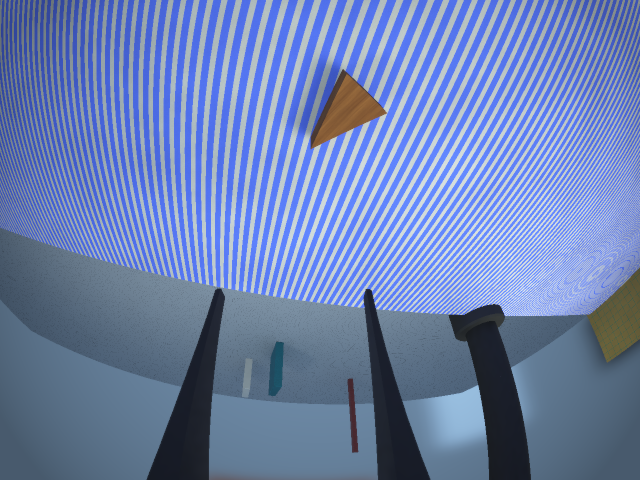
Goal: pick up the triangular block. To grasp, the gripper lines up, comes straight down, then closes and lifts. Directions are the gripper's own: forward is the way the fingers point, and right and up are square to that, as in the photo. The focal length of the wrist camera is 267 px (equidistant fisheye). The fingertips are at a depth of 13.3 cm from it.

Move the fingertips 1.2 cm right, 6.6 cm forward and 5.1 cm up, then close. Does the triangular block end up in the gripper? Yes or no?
No
